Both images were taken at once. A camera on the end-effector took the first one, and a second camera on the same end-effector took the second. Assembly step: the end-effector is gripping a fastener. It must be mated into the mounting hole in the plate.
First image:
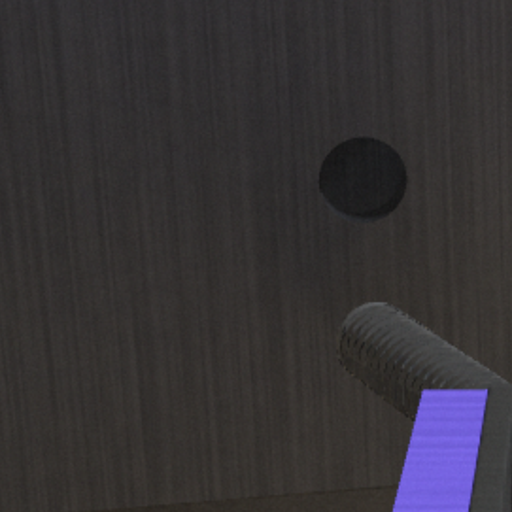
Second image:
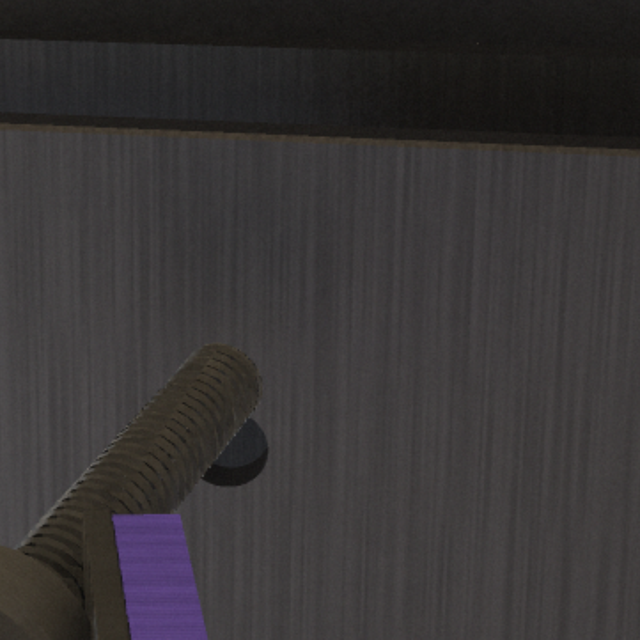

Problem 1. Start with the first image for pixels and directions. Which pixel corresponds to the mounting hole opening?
[363, 180]

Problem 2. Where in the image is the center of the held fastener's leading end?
[372, 339]

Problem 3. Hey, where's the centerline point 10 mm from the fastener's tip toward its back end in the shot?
[425, 377]

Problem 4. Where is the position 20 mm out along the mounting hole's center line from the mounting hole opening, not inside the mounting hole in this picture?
[392, 249]

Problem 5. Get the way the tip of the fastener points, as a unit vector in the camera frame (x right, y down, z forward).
[-0.46, -0.28, 0.84]

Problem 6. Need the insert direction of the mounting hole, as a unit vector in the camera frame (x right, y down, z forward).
[-0.21, -0.32, 0.92]

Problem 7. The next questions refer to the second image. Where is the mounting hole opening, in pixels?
[224, 447]

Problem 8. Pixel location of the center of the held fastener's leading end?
[225, 379]

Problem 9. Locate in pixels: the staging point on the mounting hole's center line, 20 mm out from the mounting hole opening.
[201, 587]

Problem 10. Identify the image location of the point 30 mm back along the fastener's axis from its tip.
[45, 591]

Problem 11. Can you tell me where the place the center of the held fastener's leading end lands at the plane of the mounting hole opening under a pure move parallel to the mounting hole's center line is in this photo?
[233, 330]

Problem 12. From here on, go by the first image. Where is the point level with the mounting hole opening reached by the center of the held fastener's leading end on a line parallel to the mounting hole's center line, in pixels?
[360, 305]

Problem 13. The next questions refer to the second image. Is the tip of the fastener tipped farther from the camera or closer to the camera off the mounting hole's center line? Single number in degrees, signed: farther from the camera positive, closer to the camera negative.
-3

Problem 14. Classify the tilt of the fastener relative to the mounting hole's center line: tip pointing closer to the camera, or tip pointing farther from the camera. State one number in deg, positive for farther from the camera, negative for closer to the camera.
-3

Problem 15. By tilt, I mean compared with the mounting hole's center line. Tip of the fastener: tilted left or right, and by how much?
Right by 15°

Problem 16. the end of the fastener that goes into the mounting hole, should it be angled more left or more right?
left

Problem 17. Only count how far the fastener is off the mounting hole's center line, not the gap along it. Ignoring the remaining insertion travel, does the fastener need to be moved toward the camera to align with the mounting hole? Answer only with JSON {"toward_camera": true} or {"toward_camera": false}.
{"toward_camera": false}

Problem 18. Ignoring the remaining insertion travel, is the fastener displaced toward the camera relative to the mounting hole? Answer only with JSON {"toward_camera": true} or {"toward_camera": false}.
{"toward_camera": true}

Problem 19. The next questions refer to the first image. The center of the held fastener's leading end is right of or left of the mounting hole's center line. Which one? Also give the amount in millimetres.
Left, 3 mm

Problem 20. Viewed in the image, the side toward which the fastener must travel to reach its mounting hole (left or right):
Right

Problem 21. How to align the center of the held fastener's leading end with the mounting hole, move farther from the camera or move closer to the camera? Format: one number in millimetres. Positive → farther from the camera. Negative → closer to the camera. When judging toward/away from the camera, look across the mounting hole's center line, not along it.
-9

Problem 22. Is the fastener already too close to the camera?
No
